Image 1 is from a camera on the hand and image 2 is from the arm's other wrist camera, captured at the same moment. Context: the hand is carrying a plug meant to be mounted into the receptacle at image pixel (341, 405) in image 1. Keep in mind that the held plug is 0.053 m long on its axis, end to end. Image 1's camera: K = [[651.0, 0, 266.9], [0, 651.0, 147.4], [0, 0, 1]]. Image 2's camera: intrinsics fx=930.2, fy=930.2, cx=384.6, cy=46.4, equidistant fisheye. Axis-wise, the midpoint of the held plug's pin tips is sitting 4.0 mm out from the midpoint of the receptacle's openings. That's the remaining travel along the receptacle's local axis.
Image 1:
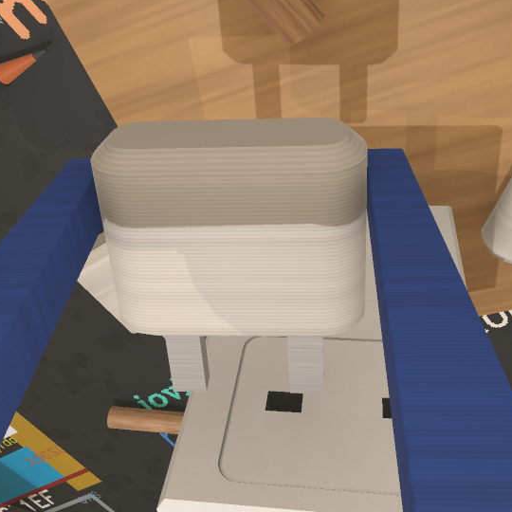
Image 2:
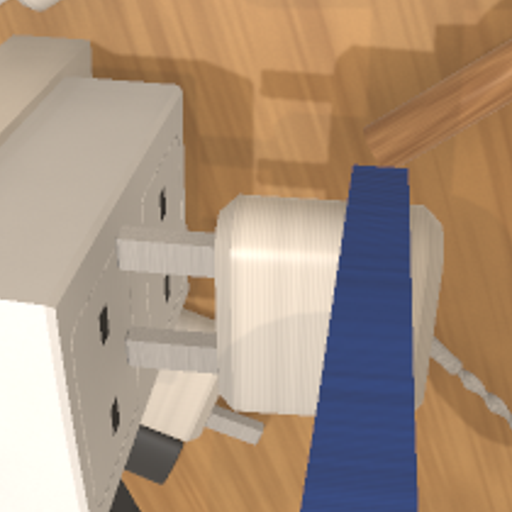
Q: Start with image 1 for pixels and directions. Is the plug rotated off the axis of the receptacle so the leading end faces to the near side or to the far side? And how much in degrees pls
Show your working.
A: Leading end at [249, 386]
50 mm back along its center line: [228, 151]
If it were straight, that would be at [220, 160]
The difference has a component of 8.7 px to the far side
At about 3.22 px/mm, that's 8.7 / 3.22 = 2.7 mm
Its tail end leans asin(2.7 / 50) = 3° that way, so its leading end points to the near side
=> 3 deg to the near side
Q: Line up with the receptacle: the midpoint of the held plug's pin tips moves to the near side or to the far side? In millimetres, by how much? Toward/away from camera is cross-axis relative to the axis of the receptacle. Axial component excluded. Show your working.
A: Image 1: leading end at [249, 386], receptacle at [341, 405]
Image 2: leading end at [122, 298], receptacle at [109, 372]
Let g be the gap along the axis, d the offset away from image 1's camera, and s the offset to the right in image 1
s ≈ -17.3 mm
In image 1 it looks 3.1 mm out along the axis: 0.63 g + 0.77 d + 0.08 s = 3.1
In image 2 it looks 0.8 mm out along the axis: 0.96 g + 0.17 d + 0.2 s = 0.8
Solving: g = 4.0 mm, d = 2.6 mm
=> 2.6 mm to the near side
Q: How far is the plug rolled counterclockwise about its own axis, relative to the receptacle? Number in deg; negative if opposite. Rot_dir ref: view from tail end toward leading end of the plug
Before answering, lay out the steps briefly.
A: Across its leading end, its midline runs from [176, 385] to [323, 387]
Matched to the receptacle, that would run from [177, 381] to [323, 391]
So it's rolled about 4° counterclockwise
=> 4
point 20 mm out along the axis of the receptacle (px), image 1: [339, 327]
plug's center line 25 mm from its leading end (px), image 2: [266, 310]
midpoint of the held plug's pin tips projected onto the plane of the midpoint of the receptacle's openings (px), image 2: [100, 295]
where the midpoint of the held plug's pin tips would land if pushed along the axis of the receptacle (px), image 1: [251, 400]
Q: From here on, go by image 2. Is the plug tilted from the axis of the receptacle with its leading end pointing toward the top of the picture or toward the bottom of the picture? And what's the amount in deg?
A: 1 deg down
